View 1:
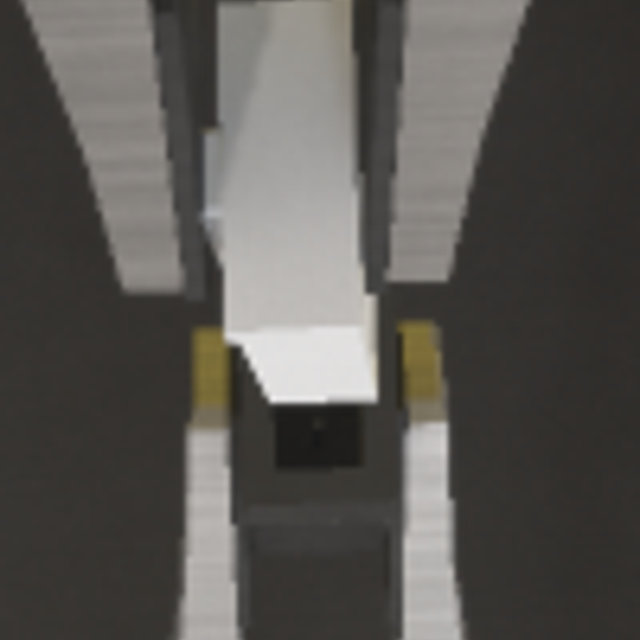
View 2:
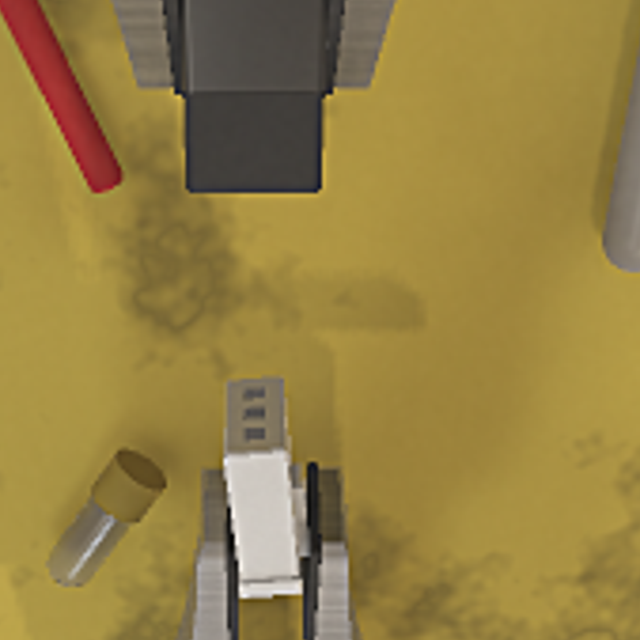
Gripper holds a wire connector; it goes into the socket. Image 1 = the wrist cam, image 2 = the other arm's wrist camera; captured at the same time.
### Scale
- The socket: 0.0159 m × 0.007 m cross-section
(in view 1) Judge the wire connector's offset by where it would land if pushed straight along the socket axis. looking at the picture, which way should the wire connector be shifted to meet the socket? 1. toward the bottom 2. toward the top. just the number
2
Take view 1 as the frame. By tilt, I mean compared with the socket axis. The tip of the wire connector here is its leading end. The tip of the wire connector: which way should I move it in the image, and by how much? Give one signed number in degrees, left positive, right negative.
6°
